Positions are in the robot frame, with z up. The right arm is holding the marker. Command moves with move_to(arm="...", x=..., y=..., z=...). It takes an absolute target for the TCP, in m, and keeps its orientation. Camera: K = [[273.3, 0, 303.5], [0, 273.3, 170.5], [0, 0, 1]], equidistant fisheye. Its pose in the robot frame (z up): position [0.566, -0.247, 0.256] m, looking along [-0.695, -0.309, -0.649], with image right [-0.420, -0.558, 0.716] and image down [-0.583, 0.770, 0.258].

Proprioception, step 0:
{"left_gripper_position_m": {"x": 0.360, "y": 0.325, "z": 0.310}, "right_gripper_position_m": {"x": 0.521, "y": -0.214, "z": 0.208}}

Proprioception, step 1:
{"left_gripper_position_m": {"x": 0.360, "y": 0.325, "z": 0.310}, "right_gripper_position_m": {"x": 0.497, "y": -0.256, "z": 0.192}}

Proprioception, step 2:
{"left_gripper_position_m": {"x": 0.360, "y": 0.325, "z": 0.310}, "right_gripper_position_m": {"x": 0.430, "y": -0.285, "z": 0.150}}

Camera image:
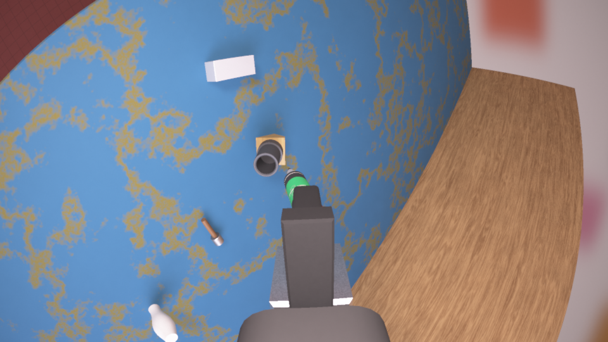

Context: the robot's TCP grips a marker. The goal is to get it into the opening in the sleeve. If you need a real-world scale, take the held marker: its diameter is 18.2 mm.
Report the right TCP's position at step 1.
{"x": 0.497, "y": -0.256, "z": 0.192}
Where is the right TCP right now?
{"x": 0.430, "y": -0.285, "z": 0.150}
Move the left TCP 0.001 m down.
move_to(arm="left", x=0.360, y=0.325, z=0.309)
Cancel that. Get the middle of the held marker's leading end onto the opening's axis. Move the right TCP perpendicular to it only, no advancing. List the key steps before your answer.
Now at {"x": 0.430, "y": -0.285, "z": 0.150}
Move by {"x": 0.010, "y": 0.014, "z": -0.018}
x: 0.430 + 0.010 = 0.440
y: -0.285 + 0.014 = -0.271
z: 0.150 - 0.018 = 0.132
=> move_to(arm="right", x=0.440, y=-0.271, z=0.132)
